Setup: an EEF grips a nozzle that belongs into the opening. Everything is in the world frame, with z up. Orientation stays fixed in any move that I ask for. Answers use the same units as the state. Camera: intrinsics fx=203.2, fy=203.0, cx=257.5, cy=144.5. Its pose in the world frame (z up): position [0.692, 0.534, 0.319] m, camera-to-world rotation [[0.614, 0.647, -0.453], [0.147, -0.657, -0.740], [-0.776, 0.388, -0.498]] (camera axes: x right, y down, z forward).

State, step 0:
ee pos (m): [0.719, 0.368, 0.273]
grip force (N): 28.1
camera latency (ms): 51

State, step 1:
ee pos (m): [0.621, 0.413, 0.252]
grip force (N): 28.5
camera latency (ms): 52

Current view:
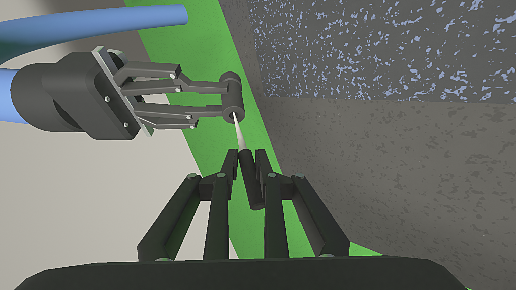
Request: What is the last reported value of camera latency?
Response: 52 ms
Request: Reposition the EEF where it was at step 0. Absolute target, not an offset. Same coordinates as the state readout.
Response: [0.719, 0.368, 0.273]
